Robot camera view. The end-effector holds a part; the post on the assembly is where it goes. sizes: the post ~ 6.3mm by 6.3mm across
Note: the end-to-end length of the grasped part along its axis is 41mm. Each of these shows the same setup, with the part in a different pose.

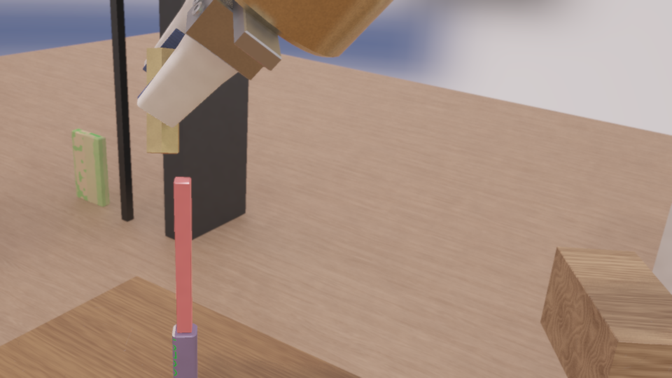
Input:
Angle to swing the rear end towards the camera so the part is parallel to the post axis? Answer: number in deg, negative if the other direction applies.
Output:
18
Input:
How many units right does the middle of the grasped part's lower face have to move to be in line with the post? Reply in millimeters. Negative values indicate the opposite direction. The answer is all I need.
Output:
7.4
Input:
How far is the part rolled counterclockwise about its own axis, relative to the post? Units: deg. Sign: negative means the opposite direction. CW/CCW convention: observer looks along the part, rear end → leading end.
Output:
2
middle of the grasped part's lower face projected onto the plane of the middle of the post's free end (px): (163, 172)

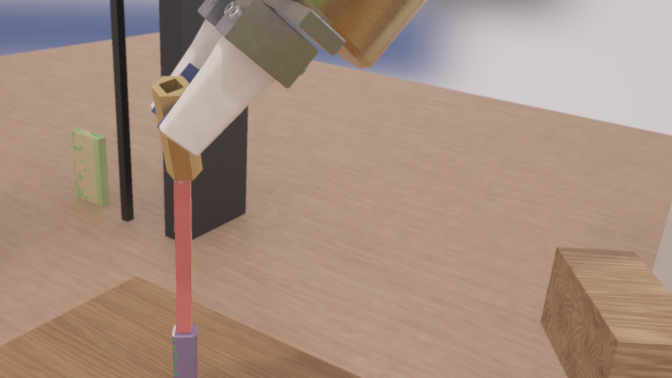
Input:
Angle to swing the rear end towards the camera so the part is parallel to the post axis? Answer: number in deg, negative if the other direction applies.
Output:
-21
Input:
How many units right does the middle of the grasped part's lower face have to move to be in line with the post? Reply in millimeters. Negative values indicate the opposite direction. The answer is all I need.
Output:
-1.0
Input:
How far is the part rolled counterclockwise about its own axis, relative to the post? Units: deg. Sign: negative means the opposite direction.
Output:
30
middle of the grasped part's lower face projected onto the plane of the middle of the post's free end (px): (185, 180)

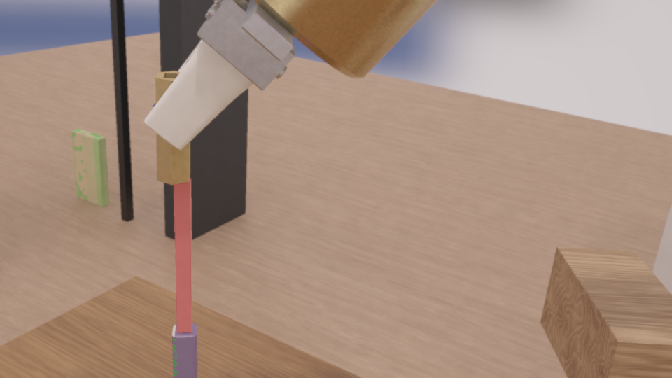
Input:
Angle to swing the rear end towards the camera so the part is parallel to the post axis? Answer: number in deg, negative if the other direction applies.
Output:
-2
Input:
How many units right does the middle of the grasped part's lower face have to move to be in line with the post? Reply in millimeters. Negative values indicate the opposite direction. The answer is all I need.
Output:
3.4
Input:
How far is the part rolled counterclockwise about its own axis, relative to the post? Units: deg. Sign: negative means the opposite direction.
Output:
0
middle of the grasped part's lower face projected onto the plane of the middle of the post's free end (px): (173, 182)

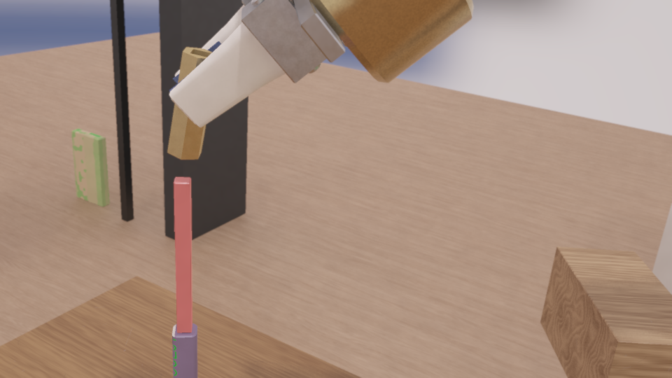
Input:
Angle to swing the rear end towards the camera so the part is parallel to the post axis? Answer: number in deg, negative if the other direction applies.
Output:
-4
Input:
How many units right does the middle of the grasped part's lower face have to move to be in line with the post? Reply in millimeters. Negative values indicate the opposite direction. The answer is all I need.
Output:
-0.9
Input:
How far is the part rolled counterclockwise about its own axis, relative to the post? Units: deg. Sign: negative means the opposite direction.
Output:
-7
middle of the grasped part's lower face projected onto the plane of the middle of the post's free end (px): (184, 177)

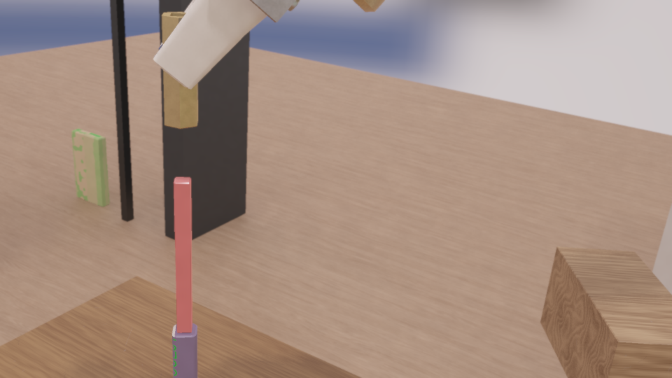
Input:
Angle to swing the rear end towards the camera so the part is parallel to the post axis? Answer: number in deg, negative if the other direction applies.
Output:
0
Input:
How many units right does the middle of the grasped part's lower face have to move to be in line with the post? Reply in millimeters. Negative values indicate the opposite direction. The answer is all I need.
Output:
0.0
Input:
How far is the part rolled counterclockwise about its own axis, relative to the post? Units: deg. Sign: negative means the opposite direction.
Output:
0
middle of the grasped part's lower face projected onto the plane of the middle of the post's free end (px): (182, 179)

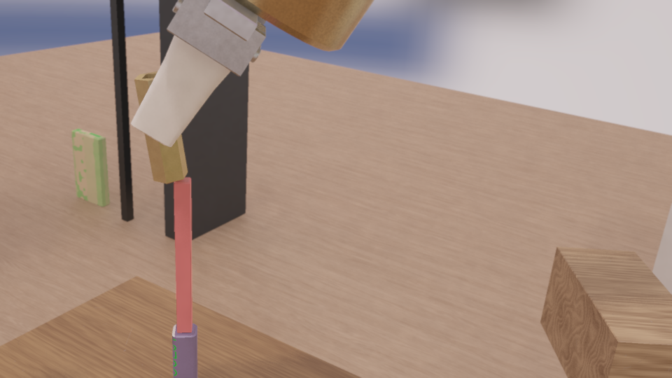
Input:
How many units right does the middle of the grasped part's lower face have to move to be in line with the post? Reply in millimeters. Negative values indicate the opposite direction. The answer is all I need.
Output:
4.5
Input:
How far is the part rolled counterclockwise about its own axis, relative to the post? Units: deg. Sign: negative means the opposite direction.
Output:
-8
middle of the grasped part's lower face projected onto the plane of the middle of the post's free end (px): (170, 179)

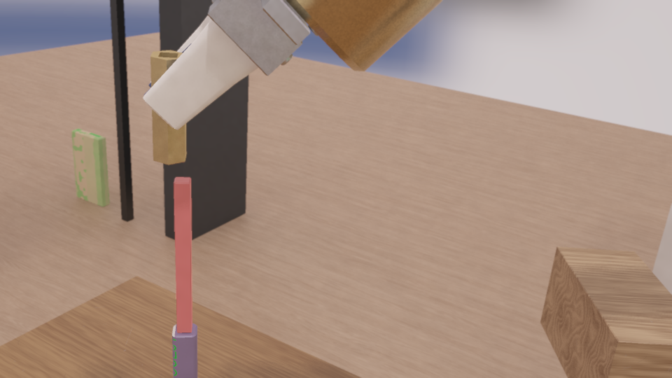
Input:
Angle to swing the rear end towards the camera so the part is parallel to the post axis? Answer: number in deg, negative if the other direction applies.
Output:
-3
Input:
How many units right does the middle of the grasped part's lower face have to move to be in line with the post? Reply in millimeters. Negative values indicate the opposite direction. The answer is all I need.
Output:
4.6
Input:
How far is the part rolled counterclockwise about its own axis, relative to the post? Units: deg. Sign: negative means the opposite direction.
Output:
0
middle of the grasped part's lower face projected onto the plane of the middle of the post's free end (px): (170, 179)

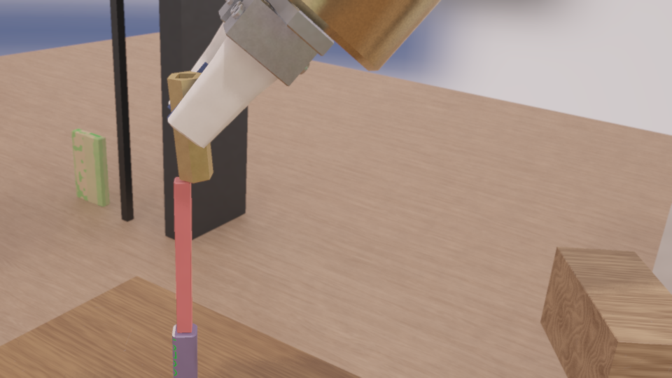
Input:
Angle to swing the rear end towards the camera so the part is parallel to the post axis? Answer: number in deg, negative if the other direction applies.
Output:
-1
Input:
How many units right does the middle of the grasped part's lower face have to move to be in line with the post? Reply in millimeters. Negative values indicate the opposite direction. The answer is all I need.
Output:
-5.5
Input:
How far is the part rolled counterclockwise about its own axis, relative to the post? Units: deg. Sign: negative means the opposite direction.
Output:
-9
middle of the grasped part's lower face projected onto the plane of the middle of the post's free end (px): (196, 179)
